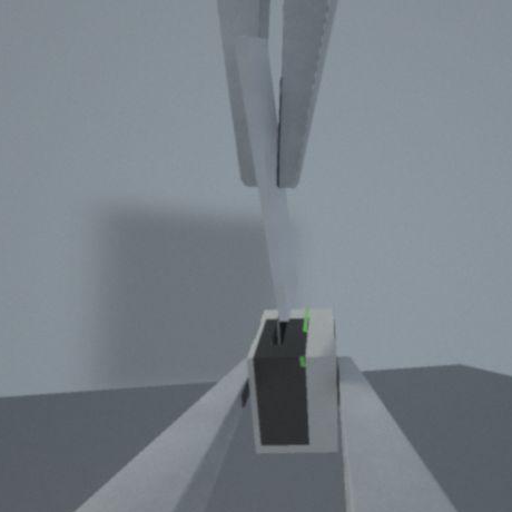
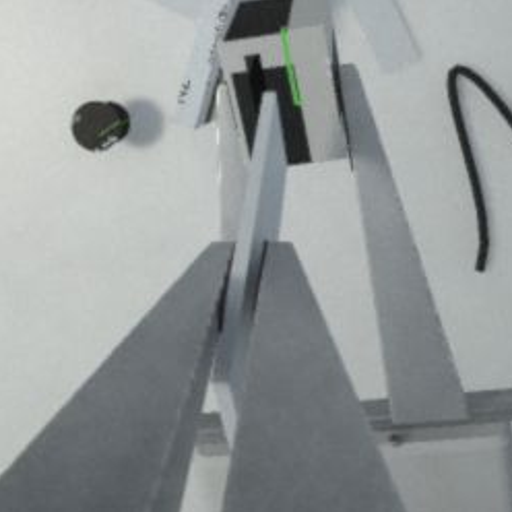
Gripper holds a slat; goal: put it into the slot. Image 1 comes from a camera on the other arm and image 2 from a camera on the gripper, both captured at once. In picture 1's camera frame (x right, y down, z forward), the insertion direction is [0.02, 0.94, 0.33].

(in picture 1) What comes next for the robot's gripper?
Tilt the slat's tail end 4° to the right and 10° further from the camera, pivoting on its tip. Turn it 4° anticlockwise, as seen from its tail end. Shift the slat 4.2 mm to the left and 5.0 mm further from the camera. Then slide it straight in.

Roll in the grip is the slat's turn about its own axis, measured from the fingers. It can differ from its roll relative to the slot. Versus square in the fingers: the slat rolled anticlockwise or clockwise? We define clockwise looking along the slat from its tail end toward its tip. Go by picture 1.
anticlockwise
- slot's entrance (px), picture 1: (280, 327)
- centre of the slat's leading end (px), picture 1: (289, 301)
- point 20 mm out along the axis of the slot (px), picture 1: (277, 282)
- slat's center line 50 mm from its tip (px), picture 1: (271, 172)
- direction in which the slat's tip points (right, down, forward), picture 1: [0.07, 0.86, 0.50]
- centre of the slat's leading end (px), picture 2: (275, 130)
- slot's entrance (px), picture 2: (260, 98)
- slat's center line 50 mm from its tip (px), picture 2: (255, 268)
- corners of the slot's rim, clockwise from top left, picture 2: (243, 55), (259, 53), (277, 139), (262, 141)
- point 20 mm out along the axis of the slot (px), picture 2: (253, 128)
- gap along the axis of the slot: 13.6 mm
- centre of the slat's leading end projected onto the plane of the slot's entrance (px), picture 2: (279, 109)
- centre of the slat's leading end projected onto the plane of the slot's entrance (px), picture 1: (291, 332)

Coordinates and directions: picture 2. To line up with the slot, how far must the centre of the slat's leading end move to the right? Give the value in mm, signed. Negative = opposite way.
-6.0

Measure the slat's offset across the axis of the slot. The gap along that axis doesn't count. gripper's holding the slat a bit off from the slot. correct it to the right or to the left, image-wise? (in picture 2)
to the left

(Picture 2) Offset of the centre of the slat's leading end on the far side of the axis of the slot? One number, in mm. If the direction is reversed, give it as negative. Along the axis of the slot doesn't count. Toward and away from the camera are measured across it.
2.5

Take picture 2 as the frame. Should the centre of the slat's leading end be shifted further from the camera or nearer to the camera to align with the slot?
nearer
